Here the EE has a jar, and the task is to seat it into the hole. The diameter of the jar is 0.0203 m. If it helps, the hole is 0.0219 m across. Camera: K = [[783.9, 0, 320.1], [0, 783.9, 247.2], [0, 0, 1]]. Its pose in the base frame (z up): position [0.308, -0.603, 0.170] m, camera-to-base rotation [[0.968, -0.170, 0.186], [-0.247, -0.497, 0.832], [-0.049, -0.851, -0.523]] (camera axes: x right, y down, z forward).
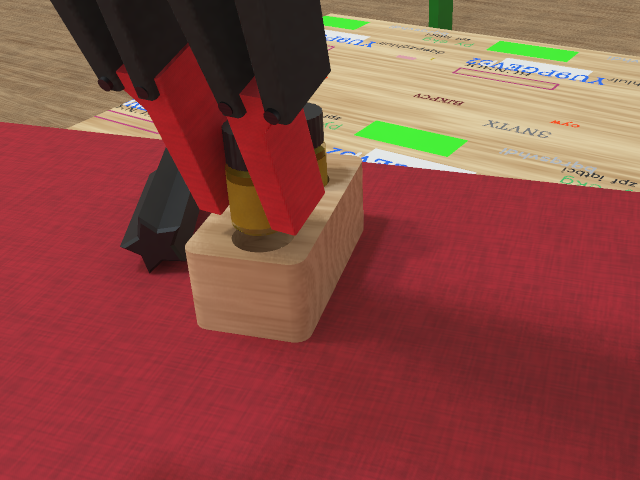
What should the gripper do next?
It's lined up and straight, so push it straight in.

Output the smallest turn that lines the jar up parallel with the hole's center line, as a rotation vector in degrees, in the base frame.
[0, 0, 0]

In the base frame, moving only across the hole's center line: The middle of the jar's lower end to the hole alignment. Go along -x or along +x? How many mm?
0.1 mm +x

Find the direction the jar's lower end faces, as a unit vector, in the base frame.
[0.00, 0.00, -1.00]

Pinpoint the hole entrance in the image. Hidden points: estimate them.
[263, 235]

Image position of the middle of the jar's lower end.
[261, 223]

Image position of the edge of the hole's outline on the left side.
[231, 238]

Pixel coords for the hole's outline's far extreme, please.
[261, 220]

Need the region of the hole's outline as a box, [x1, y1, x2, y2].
[231, 220, 294, 252]

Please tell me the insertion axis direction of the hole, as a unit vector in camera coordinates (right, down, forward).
[0.05, 0.85, 0.52]

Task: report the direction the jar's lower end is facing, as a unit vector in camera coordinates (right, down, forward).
[0.05, 0.85, 0.52]

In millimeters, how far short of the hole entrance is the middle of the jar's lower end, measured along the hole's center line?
4.7 mm

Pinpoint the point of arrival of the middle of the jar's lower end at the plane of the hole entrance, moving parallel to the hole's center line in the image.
[263, 235]

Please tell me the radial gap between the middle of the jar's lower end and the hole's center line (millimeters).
0.1
